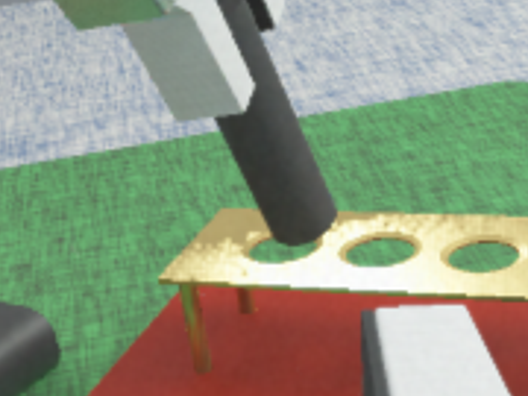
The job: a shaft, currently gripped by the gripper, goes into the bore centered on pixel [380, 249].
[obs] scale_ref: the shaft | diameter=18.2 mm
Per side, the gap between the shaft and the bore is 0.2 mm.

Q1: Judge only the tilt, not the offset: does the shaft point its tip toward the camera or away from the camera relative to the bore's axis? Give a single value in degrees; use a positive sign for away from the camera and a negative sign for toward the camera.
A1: 16

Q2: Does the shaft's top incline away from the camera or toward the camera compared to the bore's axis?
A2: Toward

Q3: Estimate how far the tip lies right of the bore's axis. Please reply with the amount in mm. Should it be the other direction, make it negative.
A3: -18.9

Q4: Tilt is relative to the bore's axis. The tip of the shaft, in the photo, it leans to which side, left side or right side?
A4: right

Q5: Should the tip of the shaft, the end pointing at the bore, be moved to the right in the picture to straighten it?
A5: No

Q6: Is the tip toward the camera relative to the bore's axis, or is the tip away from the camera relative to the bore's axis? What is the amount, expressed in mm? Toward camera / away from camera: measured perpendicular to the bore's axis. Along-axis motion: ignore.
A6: Toward, 1.2 mm

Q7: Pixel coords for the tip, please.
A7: (303, 221)

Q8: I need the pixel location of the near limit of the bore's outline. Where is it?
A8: (382, 264)

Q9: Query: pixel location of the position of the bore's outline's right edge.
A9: (415, 245)

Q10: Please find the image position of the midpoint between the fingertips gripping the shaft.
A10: (232, 60)

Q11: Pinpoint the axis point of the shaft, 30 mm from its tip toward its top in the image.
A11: (262, 132)

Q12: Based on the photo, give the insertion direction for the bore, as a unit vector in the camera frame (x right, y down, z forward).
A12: [0.11, 0.87, 0.48]

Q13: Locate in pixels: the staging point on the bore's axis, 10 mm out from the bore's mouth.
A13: (376, 214)

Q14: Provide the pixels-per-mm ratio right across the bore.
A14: 3.8

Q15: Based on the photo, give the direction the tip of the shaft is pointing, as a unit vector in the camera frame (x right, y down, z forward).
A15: [0.32, 0.65, 0.68]

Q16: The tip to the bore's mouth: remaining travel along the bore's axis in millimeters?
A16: 11.1 mm

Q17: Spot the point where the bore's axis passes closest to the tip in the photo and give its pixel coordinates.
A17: (376, 210)

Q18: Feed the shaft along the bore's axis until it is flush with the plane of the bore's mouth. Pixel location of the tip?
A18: (309, 259)

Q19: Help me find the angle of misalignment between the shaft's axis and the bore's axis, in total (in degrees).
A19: 21°

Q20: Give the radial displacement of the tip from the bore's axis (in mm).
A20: 18.9 mm
